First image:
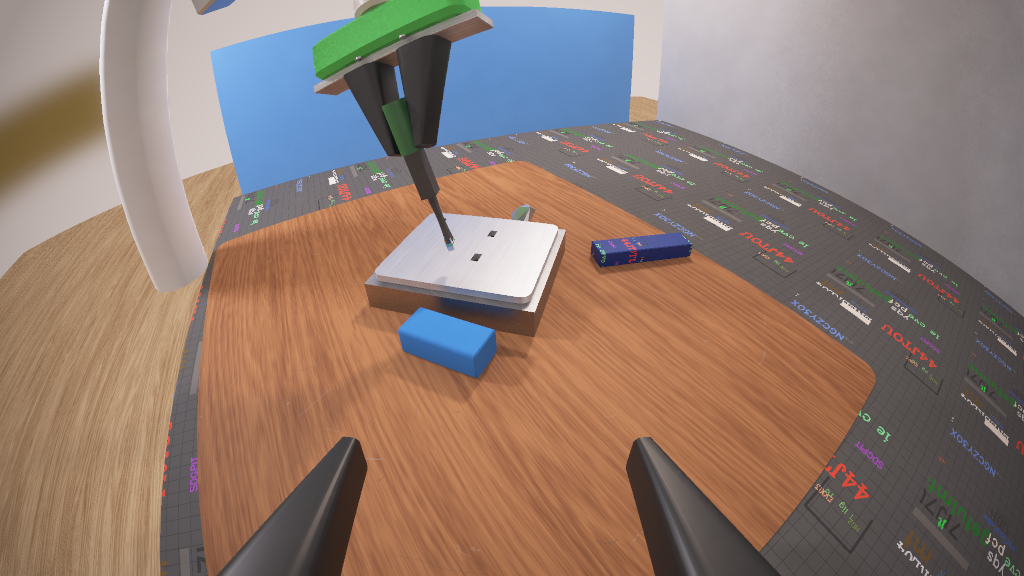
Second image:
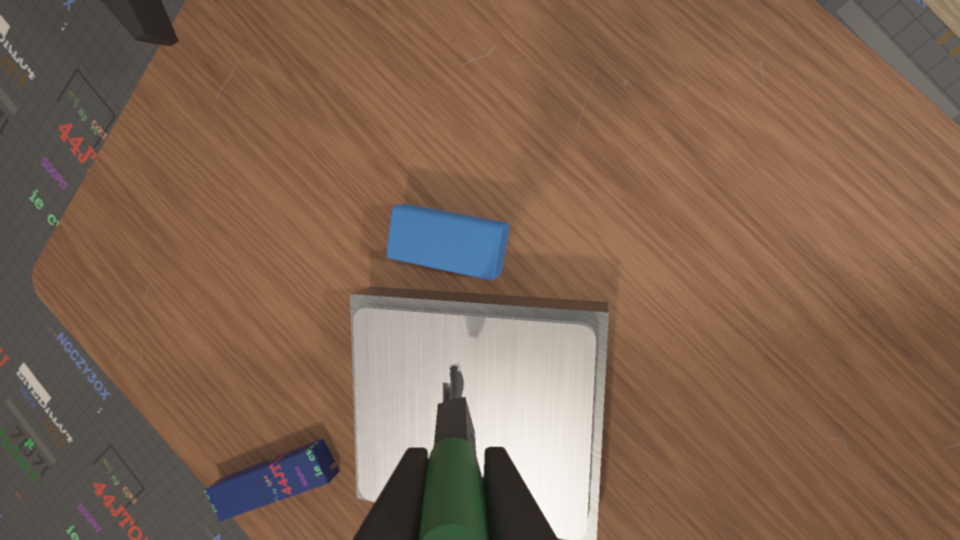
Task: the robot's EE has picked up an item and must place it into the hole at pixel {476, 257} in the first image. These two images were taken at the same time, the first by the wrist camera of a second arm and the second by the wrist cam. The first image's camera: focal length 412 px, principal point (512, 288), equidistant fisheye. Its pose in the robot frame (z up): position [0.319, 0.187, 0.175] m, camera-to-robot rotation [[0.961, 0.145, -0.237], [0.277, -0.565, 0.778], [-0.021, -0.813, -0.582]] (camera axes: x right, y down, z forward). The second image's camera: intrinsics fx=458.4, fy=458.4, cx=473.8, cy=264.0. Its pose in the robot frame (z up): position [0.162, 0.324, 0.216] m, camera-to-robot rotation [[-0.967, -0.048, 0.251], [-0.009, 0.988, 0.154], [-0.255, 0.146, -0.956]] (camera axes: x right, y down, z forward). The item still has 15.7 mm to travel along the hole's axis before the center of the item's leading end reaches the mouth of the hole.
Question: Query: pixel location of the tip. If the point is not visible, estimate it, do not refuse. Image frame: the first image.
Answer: (452, 248)
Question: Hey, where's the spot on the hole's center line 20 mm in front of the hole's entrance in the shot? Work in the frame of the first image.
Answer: (474, 232)
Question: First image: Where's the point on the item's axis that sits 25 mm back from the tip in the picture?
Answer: (438, 214)
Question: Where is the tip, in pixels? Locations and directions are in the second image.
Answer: (456, 373)
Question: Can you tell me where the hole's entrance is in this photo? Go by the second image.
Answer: (448, 392)
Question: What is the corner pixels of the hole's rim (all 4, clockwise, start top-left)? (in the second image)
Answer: (442, 382), (453, 383), (453, 403), (442, 402)
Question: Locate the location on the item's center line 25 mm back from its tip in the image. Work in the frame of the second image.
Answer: (456, 399)
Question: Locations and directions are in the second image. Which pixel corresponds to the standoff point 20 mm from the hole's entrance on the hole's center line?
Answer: (433, 412)
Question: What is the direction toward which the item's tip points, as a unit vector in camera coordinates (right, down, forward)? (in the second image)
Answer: [-0.03, -0.15, 0.99]
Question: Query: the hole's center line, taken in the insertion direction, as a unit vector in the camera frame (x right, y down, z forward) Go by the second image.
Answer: [0.25, -0.15, 0.96]
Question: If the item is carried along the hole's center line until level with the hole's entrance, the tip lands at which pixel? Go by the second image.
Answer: (466, 360)
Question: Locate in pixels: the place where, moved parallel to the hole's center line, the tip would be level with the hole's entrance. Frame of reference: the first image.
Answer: (455, 268)
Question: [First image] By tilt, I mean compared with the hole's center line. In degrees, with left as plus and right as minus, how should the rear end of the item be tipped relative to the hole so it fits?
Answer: -15°
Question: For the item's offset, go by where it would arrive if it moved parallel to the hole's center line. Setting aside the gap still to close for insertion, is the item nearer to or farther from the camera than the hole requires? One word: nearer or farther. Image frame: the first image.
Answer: nearer
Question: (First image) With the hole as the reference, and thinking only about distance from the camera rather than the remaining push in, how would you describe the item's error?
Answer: Closer to the camera than the target
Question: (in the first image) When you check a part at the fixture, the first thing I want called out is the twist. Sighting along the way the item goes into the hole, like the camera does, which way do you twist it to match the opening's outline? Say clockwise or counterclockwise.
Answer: clockwise
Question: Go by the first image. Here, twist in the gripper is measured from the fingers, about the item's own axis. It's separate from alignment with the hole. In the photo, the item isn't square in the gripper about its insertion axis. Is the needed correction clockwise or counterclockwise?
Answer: Clockwise
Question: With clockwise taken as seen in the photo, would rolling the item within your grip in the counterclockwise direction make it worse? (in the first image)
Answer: Yes
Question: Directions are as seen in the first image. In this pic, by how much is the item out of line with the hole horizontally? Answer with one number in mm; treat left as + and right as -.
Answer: +15.1 mm
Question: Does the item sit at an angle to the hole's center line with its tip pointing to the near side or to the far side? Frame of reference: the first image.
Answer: Near side
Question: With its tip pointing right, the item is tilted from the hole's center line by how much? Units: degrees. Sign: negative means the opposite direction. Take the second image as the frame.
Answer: -17
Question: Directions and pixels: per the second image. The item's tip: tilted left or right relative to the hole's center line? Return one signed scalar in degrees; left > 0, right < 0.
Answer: 17
